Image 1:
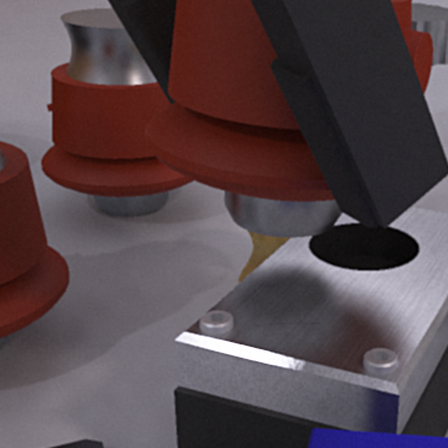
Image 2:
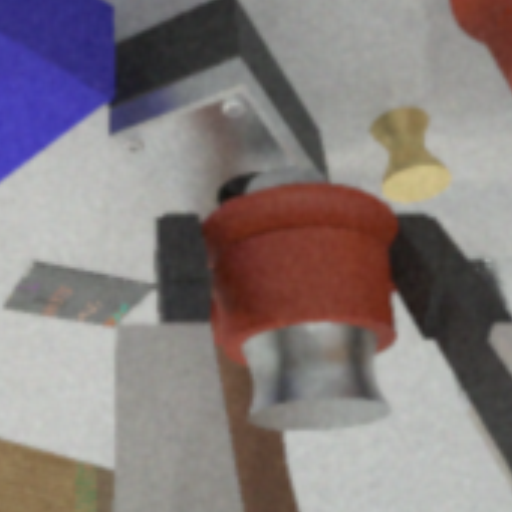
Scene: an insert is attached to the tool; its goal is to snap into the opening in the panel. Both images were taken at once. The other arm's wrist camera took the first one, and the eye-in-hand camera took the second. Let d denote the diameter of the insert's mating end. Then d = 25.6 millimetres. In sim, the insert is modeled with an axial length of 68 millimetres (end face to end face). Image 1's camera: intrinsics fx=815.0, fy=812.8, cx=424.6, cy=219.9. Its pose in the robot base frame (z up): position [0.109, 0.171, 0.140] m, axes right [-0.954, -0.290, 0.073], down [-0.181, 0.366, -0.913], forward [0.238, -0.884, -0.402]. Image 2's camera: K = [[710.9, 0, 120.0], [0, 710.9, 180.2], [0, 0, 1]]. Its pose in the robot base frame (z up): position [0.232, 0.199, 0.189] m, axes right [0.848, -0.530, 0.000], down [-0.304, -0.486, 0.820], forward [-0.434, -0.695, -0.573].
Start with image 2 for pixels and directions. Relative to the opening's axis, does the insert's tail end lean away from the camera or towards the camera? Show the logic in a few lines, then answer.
Tip at [285, 185]
50 mm back along its center line: [309, 347]
If it were straight, that would be at [311, 343]
The difference has a component of 4.7 px away from the camera
At about 1.41 px/mm, that's 4.7 / 1.41 = 3.3 mm
Its tail end leans asin(3.3 / 50) = 4° that way, so its tip points towards the camera
Answer: Away
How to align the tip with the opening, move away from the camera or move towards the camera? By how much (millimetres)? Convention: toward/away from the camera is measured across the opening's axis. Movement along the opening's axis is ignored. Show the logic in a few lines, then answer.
Image 2: tip at [285, 185], opening at [255, 194]
Image 1: tip at [284, 217], opening at [364, 245]
Let g be the gap along the axis, d the offset away from image 2's camera, and s the offset to the right in image 2
s ≈ 9.7 mm
In image 2 it looks -1.3 mm out along the axis: 0.84 g + 0.55 d - 0.01 s = -1.3
In image 1 it looks -17.7 mm across the axis (right is positive): 0.61 d - 0.79 s = -17.7
Solving: g = 9.3 mm, d = -16.5 mm
Answer: Away, 16.5 mm
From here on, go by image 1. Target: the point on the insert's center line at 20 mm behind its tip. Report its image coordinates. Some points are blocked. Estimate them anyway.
[289, 128]
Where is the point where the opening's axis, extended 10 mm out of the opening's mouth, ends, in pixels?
[366, 205]
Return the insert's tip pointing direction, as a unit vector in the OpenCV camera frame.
[-0.12, 0.93, 0.36]
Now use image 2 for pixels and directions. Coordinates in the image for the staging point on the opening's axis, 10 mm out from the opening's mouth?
[258, 219]
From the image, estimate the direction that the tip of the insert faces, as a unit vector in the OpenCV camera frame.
[0.00, -0.86, 0.52]
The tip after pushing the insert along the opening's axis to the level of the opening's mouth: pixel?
[281, 160]
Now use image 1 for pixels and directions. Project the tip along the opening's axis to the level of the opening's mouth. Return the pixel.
[283, 256]
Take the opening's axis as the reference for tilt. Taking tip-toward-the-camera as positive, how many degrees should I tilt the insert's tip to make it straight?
-2 degrees
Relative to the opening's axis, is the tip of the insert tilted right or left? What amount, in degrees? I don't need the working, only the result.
Left, 3 degrees
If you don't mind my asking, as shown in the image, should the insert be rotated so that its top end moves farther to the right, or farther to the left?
Its top end should move 3° farther to the left.
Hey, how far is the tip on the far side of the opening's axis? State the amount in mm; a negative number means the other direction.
-6.3
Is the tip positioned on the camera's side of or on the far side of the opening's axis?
Camera's side
